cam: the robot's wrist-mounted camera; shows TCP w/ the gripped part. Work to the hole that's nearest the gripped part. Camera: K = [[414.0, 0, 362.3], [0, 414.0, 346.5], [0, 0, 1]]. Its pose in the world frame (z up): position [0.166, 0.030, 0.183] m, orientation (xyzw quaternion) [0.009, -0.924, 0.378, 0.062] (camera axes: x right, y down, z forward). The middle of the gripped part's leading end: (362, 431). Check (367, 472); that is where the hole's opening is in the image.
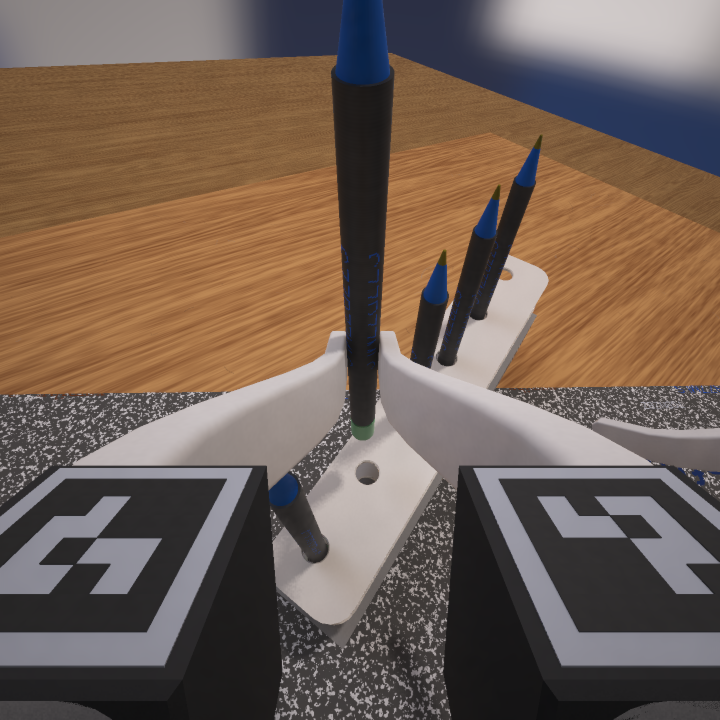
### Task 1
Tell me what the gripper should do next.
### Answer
Shift the gripped part 1.8 mm right and 4.7 mm to the near side. Then guide it straight in.

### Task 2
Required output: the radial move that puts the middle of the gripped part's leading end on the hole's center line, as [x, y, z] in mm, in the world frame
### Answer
[-1.6, 4.7, -0.6]

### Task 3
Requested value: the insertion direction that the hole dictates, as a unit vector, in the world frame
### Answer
[-0.12, -0.17, -0.98]

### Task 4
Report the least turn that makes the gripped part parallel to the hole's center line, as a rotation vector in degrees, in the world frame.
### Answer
[0, 0, 0]

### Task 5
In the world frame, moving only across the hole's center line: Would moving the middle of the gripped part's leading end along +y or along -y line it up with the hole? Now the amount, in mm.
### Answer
+y, 4.7 mm

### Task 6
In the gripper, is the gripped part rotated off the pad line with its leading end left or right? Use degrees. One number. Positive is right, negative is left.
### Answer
0
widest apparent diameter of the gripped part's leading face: 16 px
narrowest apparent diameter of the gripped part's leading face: 15 px
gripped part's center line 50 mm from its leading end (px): (362, 340)
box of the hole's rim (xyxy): [355, 461, 379, 484]
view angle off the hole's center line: 18°
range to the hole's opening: 15.9 cm
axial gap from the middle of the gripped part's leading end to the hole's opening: 27.2 mm
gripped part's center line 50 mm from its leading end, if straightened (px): (362, 340)
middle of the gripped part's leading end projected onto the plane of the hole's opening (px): (362, 460)
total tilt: 0°
